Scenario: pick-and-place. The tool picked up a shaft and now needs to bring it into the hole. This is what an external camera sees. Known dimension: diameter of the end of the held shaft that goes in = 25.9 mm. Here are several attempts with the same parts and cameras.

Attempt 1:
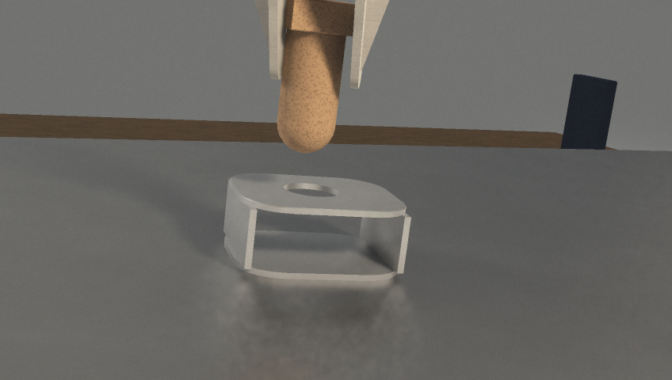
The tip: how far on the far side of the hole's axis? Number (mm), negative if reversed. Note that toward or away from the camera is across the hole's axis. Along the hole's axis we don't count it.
-15.2

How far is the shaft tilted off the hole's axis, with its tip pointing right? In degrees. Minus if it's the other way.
0
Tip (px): x=303, y=151
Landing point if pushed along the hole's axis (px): x=298, y=195

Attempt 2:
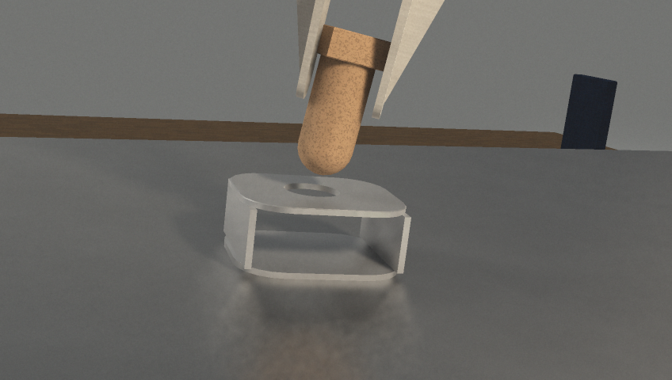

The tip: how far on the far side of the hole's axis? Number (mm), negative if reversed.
0.7

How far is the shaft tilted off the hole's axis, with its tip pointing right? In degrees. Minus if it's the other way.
-8
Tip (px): x=318, y=173
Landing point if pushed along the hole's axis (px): x=316, y=190

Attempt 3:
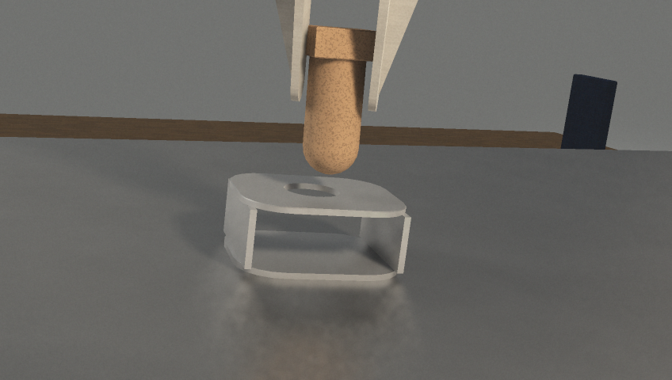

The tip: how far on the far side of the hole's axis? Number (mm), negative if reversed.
-0.6

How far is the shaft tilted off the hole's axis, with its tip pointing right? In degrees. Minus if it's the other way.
2
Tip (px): x=328, y=173
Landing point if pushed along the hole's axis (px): x=326, y=191

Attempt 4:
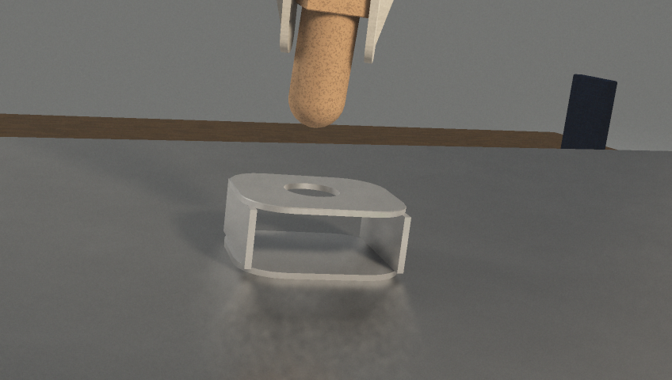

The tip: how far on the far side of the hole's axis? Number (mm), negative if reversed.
-0.4

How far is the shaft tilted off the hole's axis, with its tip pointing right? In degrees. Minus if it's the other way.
-3
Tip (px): x=312, y=126
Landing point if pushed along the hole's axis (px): x=305, y=189

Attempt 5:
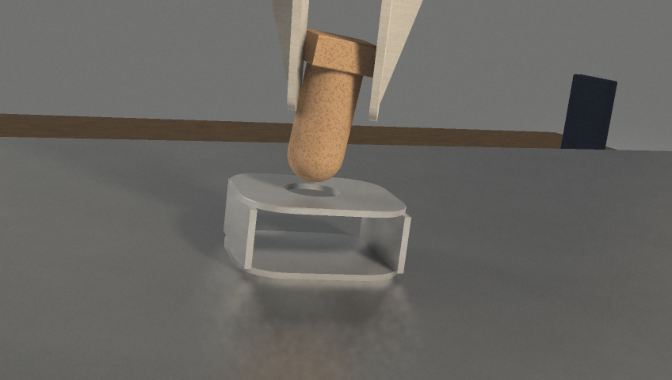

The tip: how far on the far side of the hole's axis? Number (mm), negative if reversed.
-4.8

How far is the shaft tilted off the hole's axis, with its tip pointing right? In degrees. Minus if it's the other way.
-6
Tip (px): x=309, y=180
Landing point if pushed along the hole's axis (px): x=308, y=191

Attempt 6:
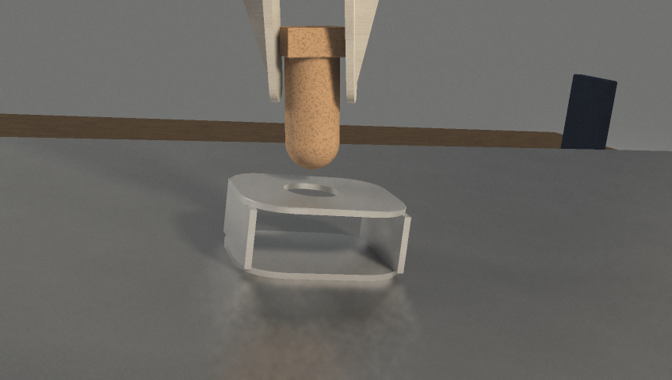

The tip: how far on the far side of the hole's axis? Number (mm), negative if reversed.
13.1

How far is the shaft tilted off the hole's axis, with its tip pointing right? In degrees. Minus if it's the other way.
7
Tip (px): x=312, y=168
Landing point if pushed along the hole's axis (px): x=310, y=183

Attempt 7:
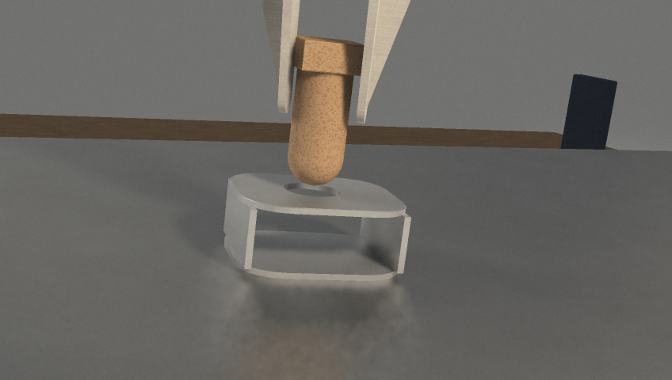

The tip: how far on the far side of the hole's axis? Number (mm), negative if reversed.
0.0

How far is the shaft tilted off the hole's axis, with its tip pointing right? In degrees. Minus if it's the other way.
0
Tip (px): x=312, y=184
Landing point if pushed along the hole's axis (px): x=311, y=189

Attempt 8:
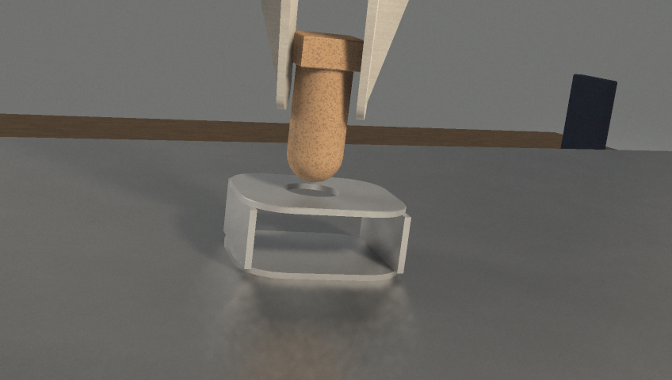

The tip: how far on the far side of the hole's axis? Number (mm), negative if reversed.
-3.3

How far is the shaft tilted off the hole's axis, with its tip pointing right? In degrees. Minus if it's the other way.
0
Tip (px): x=312, y=180
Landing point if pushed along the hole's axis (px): x=310, y=191
